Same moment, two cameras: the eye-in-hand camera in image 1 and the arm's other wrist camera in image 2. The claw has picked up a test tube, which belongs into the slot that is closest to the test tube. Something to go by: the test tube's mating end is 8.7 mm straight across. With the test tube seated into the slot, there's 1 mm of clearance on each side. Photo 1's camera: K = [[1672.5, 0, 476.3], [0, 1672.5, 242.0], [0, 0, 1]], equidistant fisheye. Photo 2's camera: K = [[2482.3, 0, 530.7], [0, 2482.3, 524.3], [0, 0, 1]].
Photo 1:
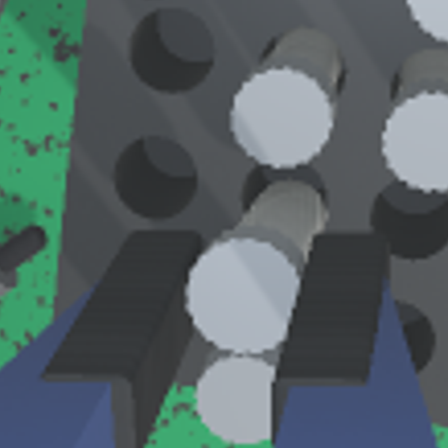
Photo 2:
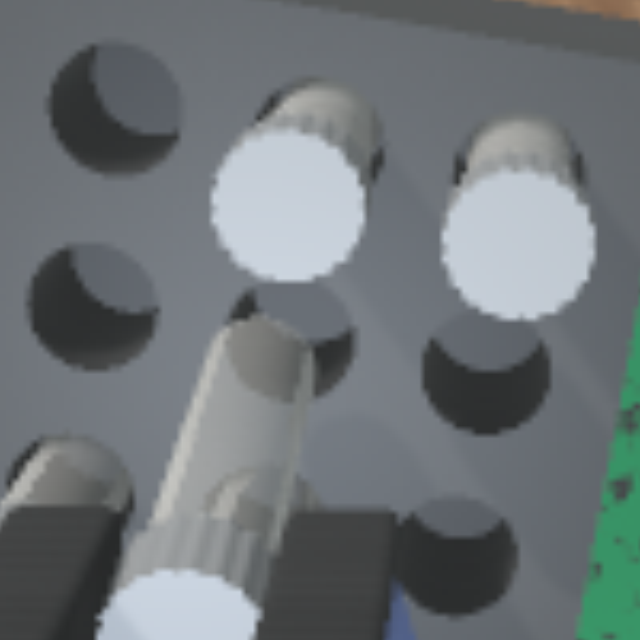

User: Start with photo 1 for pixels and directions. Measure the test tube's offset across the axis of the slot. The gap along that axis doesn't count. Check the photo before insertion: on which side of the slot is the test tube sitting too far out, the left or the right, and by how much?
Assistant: The right, 1.4 mm
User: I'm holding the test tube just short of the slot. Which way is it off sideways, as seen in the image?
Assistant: Right.
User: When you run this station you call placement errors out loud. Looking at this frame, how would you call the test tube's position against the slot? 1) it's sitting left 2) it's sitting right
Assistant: 2
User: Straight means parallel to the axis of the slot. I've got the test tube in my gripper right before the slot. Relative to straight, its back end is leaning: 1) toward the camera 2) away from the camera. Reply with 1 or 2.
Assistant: 1
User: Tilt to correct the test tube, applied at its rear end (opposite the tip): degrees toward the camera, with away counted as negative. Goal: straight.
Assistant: -6°
